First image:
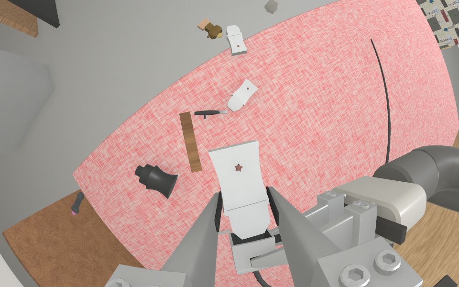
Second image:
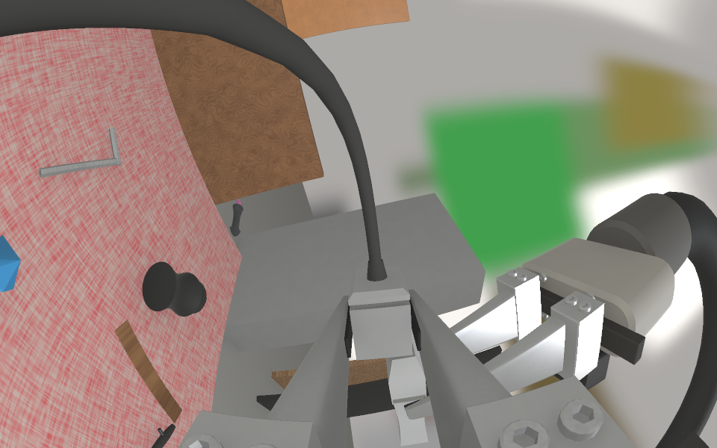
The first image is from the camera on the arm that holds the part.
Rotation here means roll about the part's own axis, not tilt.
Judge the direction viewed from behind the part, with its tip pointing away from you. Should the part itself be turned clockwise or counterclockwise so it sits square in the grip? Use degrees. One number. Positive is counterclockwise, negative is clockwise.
-10

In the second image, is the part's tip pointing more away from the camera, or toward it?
Toward

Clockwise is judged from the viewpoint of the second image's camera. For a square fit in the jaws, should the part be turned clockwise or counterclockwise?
Counterclockwise
